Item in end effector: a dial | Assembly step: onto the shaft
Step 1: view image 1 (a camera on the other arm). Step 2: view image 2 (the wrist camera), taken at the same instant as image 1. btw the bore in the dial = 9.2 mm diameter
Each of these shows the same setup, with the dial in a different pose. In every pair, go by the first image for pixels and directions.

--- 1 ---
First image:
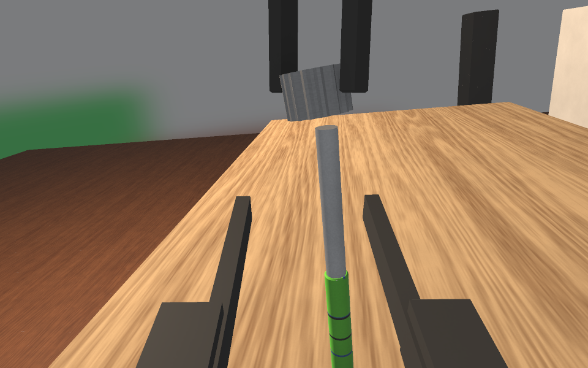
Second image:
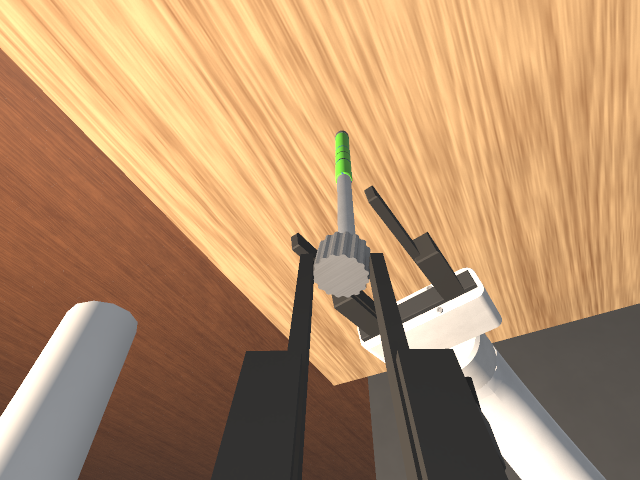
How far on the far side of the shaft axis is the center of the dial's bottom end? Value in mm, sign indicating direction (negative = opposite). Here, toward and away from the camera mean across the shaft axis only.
0
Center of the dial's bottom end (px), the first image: [320, 114]
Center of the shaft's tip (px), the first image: [326, 127]
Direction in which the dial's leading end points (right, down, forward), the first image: [0.18, 0.95, 0.25]

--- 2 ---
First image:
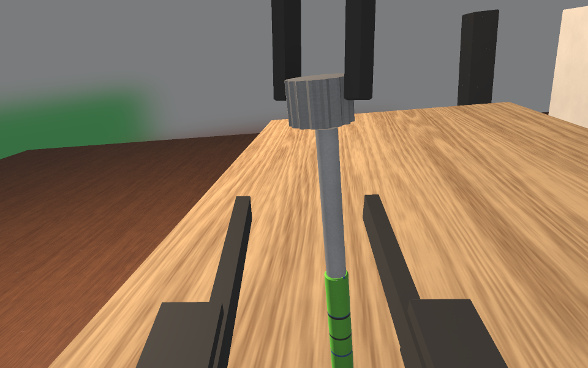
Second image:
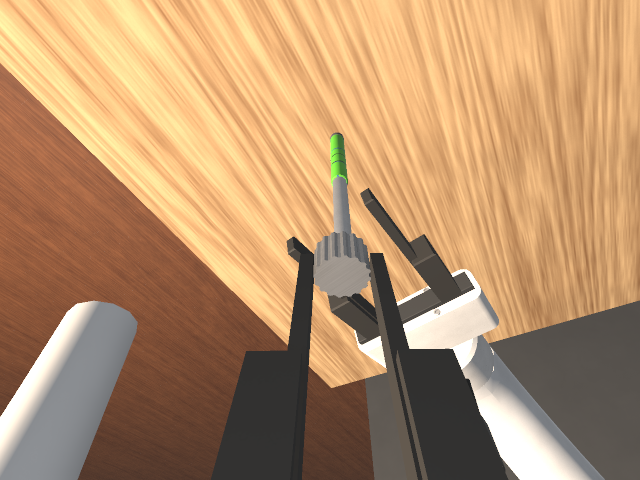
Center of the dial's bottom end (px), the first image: [321, 122]
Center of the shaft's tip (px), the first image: [326, 127]
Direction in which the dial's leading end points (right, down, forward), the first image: [0.10, 0.93, 0.34]
